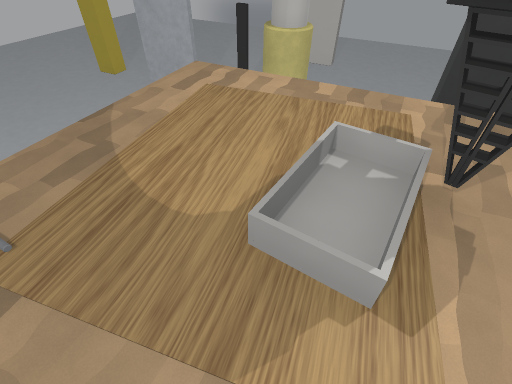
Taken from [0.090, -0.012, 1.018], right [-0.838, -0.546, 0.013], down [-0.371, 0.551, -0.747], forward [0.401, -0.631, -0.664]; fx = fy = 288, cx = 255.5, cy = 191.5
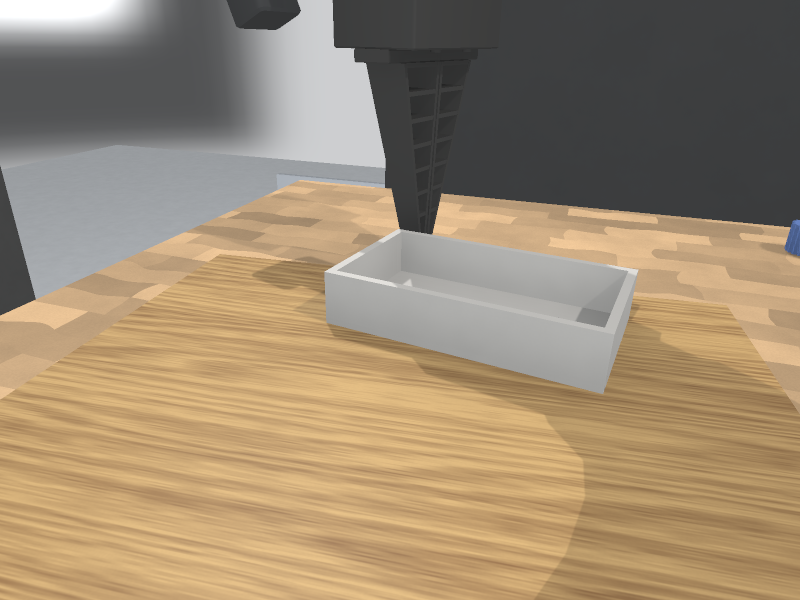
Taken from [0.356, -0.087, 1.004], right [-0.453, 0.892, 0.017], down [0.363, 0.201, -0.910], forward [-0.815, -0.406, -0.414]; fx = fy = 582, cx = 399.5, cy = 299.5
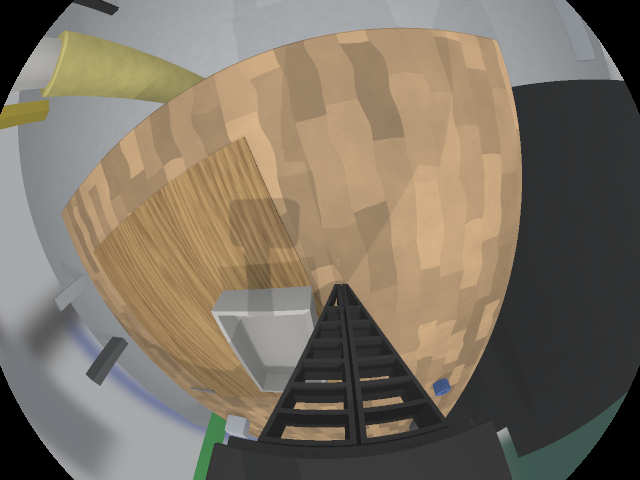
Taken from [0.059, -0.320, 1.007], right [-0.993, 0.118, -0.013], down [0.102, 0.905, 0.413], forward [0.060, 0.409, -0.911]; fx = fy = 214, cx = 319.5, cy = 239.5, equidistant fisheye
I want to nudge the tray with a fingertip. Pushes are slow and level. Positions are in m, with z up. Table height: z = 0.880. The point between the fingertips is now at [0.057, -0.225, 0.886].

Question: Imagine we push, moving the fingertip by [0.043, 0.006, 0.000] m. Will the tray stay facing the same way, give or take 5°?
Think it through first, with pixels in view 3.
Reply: The push goes from [340, 290] to [284, 300].
In view 3, it goes mostly left.
The center of mass is at [281, 347].
The push's line passes above the center of mass.
Pushing left, above the center of mass, turns it counterclockwise.
Answer: No

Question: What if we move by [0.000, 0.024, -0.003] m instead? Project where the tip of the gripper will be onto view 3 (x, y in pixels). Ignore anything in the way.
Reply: [342, 310]
